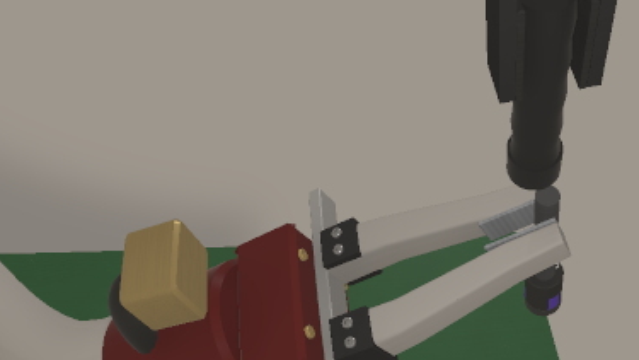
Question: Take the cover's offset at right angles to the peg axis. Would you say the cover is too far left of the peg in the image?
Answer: Yes
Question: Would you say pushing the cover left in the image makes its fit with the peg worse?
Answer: Yes
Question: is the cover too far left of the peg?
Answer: yes
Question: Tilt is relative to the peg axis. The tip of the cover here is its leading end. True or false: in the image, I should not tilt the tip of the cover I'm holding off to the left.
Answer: True
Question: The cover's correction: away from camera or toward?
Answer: Away from the camera.
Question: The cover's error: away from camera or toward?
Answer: Toward the camera.
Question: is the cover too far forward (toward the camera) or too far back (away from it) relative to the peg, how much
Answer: too far forward, 7.0 mm
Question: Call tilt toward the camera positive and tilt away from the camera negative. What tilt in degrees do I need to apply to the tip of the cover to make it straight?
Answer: +6°
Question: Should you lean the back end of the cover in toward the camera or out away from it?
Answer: away
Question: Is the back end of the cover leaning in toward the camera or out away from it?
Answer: toward
